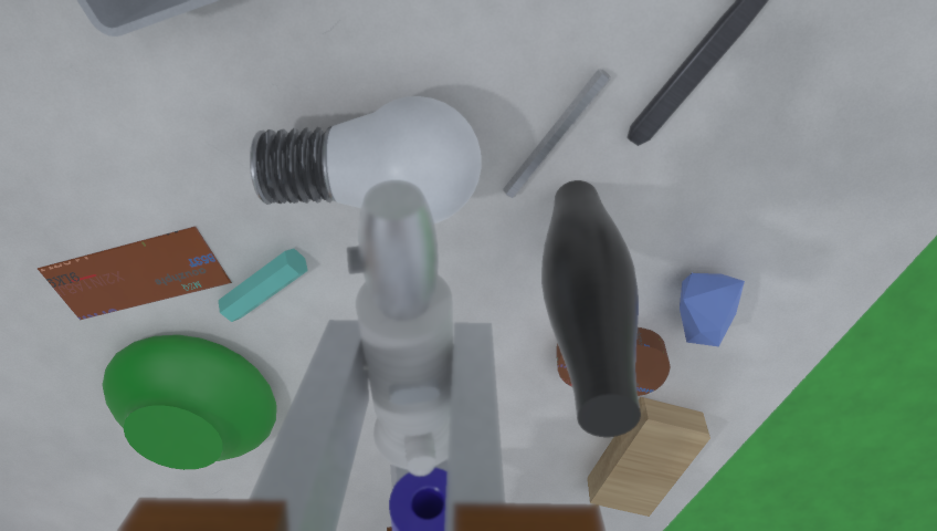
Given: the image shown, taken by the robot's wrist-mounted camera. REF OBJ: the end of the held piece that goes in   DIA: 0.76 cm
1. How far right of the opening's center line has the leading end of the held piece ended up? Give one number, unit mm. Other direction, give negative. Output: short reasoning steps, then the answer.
Leading end at (420, 462), opening at (427, 502)
Gap along the axis ≈ 12.0 mm
Pushed straight in, it lands at (422, 483)
Its miss has a component of 4.3 px left
Scale that way ≈ 3.76 px/mm
Offset = 4.3 / 3.76 = 1.1 mm
Answer: -1.1
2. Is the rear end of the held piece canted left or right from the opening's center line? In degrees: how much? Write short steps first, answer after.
Leading end at (420, 462)
50 mm back along its center line: (408, 346)
If it were straight, that would be at (412, 349)
The difference has a component of 3.7 px left
At about 4.9 px/mm, that's 3.7 / 4.9 = 0.8 mm
Its rear end leans asin(0.8 / 50) = 1° that way, so its leading end points right
Answer: 1° left
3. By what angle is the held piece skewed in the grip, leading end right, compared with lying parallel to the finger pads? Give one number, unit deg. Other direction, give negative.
+1
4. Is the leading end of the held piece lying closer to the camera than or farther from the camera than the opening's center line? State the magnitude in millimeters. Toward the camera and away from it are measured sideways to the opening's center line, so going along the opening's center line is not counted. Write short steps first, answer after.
Leading end at (420, 462), opening at (427, 502)
Gap along the axis ≈ 12.0 mm
Pushed straight in, it lands at (422, 483)
Its miss has a component of 19.9 px farther from the camera
Scale that way ≈ 3.55 px/mm
Offset = 19.9 / 3.55 = 5.6 mm
Answer: 5.6 mm farther
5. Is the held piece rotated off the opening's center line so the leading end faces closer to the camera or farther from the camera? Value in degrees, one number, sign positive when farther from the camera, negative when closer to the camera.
-1
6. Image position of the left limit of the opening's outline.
(411, 504)
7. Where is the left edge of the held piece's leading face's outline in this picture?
(405, 464)
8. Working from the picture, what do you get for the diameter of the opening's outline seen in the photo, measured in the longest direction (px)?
33
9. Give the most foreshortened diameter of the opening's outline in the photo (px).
31
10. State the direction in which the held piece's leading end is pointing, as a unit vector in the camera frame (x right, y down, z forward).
[-0.01, 0.67, 0.74]
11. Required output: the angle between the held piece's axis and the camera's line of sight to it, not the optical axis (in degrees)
28
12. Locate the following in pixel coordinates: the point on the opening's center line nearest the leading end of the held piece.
(426, 482)
